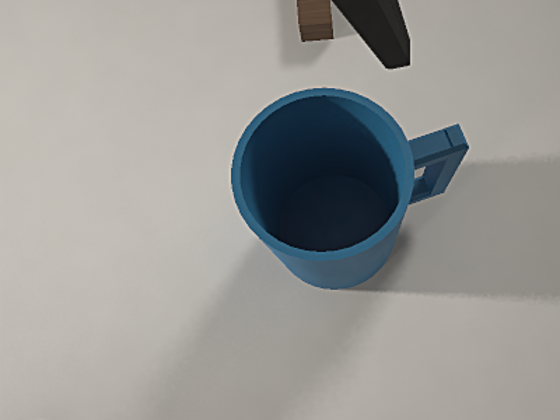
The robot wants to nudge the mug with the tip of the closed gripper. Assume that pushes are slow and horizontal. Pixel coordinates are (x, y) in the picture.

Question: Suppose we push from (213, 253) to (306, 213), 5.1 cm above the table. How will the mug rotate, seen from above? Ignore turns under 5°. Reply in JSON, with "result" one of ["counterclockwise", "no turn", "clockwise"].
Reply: {"result": "no turn"}

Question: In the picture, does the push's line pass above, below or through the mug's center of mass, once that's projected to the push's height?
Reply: Through it

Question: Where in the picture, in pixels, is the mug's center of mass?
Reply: (342, 205)

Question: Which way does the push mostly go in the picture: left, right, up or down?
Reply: right
